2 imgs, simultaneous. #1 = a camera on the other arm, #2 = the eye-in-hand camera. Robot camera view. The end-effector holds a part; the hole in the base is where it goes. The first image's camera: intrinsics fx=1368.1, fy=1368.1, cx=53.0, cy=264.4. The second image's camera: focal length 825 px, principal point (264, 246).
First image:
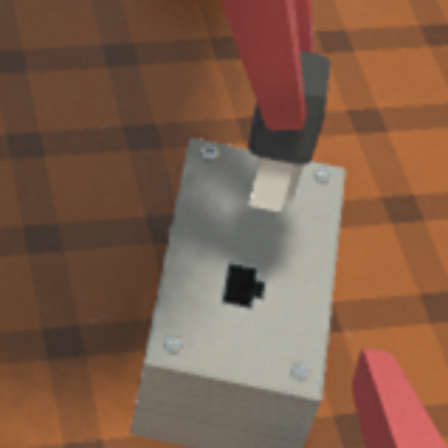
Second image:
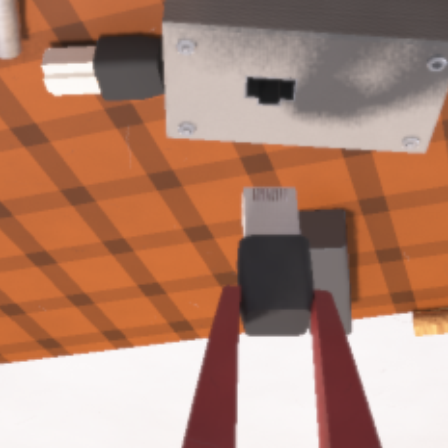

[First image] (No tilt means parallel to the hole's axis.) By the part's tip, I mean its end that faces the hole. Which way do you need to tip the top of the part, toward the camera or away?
toward

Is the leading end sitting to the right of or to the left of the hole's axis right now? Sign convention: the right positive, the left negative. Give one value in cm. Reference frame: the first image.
-0.01

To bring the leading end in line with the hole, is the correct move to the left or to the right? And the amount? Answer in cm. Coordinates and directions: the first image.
0.01 cm right

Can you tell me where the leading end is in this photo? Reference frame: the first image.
(267, 190)

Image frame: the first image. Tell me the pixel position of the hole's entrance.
(239, 285)

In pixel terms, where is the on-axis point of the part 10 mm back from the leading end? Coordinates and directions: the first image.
(276, 156)

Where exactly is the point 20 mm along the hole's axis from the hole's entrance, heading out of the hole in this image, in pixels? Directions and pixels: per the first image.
(255, 231)

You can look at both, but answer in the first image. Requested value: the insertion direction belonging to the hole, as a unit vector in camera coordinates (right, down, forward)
[-0.07, 0.61, 0.79]

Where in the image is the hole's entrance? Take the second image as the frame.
(270, 88)

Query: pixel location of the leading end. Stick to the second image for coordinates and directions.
(268, 195)

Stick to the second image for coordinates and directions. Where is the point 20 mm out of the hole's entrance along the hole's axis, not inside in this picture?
(269, 149)

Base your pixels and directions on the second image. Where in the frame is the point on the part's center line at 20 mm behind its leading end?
(273, 270)

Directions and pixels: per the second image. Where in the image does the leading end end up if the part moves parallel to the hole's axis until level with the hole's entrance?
(270, 88)

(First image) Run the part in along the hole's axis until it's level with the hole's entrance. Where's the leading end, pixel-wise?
(239, 285)
